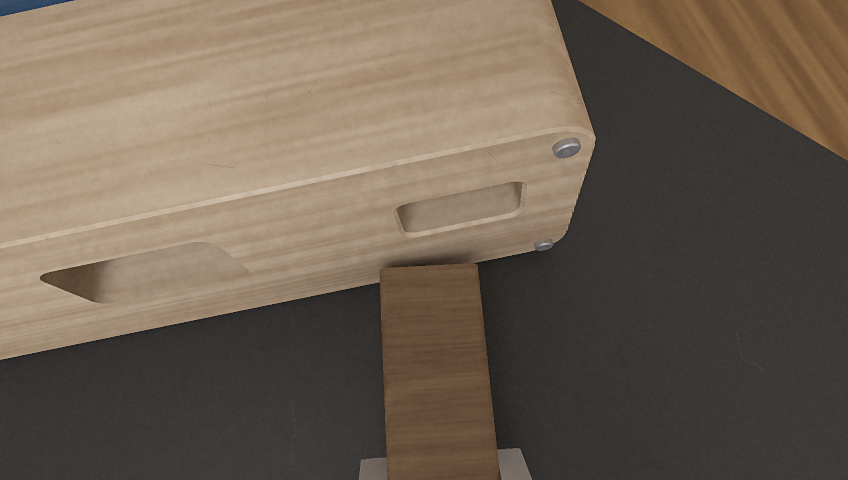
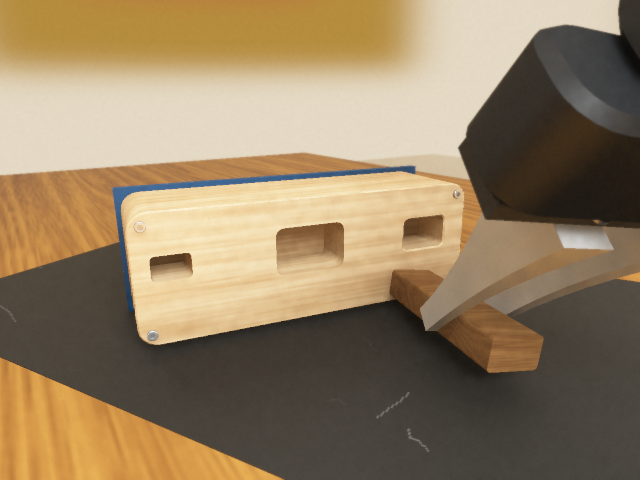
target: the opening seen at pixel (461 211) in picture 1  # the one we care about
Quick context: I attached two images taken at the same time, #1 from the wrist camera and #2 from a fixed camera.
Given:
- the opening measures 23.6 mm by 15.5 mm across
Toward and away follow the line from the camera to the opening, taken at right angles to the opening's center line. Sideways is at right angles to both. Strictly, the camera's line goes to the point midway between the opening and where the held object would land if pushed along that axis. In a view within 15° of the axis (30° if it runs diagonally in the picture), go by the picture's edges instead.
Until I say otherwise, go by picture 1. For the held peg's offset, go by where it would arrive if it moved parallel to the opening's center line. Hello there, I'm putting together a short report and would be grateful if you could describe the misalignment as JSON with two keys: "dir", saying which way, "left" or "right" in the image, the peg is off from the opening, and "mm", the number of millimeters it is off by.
{"dir": "left", "mm": 9.4}
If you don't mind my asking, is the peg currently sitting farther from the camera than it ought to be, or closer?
farther
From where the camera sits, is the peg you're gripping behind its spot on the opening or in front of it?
Behind
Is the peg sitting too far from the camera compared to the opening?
Yes
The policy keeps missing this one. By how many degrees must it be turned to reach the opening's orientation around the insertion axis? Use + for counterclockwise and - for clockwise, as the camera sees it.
8°
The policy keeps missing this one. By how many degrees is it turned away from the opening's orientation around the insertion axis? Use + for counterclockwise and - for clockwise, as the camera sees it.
-8°
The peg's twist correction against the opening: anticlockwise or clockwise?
The twist correction is anticlockwise.
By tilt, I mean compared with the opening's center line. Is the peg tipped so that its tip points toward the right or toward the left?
Its tip points toward the right.
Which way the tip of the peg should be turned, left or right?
It should be turned to the left.
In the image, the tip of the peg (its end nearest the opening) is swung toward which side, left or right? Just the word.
right
